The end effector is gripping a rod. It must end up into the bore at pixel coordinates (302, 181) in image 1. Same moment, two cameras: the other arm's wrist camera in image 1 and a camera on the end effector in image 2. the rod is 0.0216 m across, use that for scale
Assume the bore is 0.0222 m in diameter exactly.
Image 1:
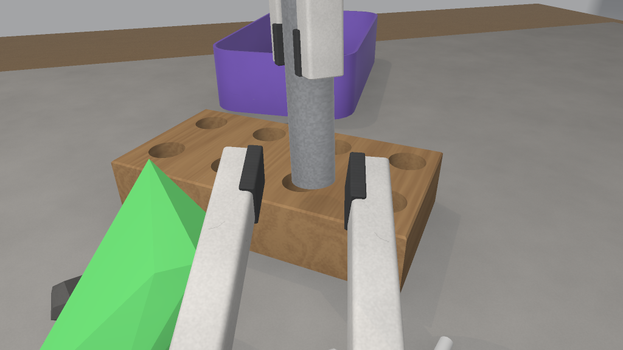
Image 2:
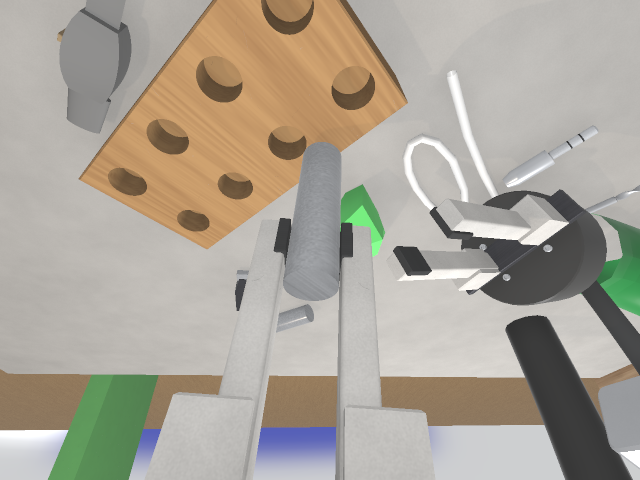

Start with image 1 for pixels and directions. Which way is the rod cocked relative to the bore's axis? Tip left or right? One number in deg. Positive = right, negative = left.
2
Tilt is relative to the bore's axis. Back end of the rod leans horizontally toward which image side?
Left
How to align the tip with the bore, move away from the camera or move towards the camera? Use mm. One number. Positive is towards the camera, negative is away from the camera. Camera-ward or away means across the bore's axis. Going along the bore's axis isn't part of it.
-18.9
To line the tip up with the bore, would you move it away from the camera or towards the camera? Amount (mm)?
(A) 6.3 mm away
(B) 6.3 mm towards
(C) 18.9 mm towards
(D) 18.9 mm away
D
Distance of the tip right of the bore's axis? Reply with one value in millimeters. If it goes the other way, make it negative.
5.9
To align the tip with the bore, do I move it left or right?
left
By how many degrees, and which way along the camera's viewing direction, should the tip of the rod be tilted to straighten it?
5° away from the camera
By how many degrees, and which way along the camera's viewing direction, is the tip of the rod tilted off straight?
5° toward the camera
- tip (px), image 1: (313, 179)
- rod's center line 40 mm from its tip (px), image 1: (310, 100)
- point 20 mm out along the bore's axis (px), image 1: (301, 148)
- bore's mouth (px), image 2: (287, 143)
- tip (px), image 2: (322, 159)
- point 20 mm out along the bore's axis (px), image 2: (286, 164)
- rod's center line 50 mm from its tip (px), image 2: (316, 223)
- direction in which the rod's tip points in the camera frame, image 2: [0.06, -0.75, 0.66]
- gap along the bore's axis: 12.4 mm
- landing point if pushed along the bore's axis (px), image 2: (321, 146)
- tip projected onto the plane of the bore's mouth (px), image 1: (313, 200)
